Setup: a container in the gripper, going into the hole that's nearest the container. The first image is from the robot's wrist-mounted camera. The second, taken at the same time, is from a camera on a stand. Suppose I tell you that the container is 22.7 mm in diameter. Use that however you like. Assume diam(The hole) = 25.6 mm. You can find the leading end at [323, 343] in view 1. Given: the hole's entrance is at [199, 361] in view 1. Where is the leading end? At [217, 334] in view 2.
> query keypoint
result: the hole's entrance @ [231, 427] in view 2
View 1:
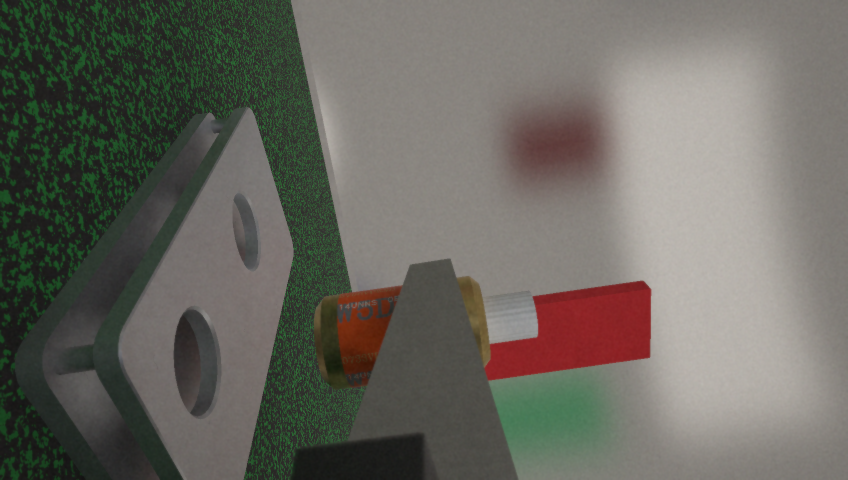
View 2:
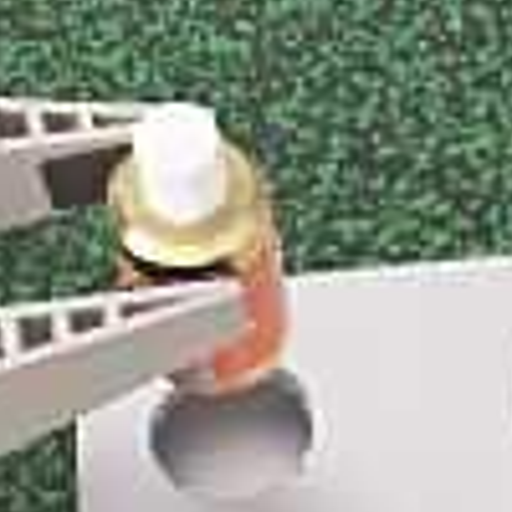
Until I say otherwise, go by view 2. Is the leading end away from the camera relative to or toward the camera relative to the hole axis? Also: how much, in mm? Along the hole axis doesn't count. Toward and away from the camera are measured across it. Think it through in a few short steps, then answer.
View 2: leading end at [217, 334], hole at [231, 427]
View 1: leading end at [323, 343], hole at [199, 361]
Let g be the gap along the axis, d the offset away from view 2's camera, and s the offset to the right in view 2
s ≈ 0.9 mm
In view 2 it looks 14.1 mm out along the axis: 0.5 g + 0.87 d = 14.1
In view 1 it looks 28.3 mm out along the axis: 0.92 g - 0.29 d + 0.26 s = 28.3
Solving: g = 30.2 mm, d = -1.1 mm
Answer: 1.1 mm toward
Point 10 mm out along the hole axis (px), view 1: [240, 355]
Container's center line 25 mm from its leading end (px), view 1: [424, 329]
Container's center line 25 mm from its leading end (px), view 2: [198, 245]
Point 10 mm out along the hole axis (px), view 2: [224, 396]
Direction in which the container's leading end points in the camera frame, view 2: [0.03, 0.43, 0.90]
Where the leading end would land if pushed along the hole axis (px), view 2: [238, 431]
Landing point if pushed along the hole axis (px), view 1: [201, 360]
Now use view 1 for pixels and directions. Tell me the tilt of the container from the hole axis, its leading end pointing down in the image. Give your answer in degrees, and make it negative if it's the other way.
0
